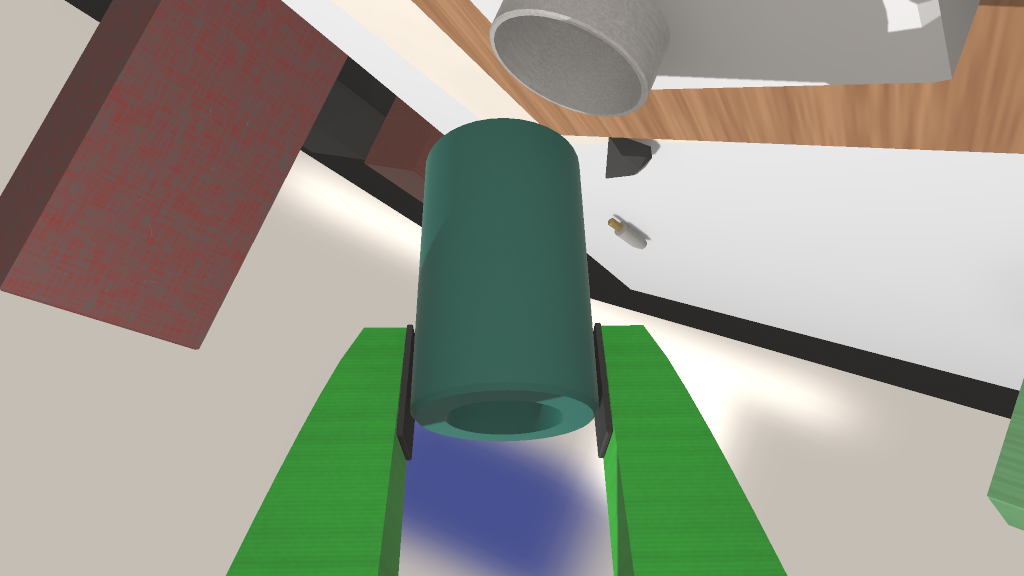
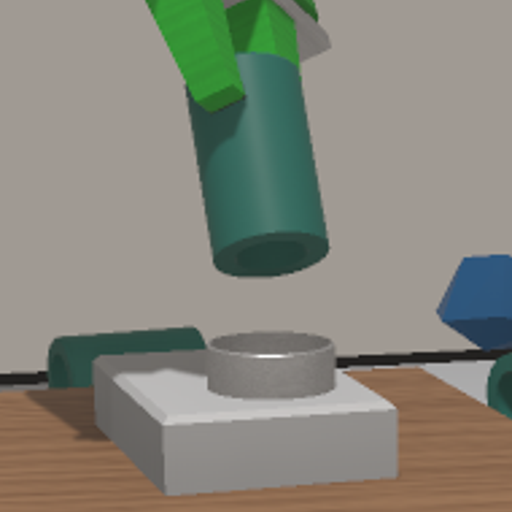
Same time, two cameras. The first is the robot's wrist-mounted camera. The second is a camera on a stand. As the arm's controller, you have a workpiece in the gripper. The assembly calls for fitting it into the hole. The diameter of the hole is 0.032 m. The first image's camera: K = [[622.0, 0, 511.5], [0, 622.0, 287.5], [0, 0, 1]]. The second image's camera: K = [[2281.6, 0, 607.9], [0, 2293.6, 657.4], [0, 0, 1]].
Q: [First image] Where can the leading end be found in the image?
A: (502,172)

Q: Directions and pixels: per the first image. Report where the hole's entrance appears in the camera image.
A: (566,69)

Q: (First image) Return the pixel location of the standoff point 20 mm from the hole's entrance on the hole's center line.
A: (527,156)

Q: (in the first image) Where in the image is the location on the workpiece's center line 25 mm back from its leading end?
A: (503,281)

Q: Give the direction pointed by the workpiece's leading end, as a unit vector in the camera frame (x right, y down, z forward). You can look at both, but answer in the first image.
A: [-0.01, -0.88, 0.47]

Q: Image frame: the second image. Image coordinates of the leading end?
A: (271,255)

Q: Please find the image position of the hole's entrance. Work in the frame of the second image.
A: (270,343)

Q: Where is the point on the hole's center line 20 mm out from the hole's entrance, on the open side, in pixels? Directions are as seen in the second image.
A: (268,268)

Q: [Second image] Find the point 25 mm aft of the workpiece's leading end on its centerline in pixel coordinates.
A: (256,167)

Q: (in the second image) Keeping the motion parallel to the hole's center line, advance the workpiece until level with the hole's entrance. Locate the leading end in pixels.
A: (274,346)

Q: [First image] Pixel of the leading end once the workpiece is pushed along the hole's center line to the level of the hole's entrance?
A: (549,70)

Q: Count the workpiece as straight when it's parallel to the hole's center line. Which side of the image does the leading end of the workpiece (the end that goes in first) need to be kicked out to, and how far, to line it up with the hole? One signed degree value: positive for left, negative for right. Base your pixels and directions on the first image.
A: -20°

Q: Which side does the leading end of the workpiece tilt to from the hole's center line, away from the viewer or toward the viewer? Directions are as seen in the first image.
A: Away

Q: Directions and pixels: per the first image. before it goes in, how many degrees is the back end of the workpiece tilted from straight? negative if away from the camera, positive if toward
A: +24°

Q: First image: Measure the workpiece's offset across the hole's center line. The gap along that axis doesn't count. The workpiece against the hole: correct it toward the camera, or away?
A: toward the camera

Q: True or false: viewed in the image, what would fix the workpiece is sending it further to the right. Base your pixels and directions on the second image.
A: False

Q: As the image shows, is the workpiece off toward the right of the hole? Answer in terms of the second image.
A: Yes
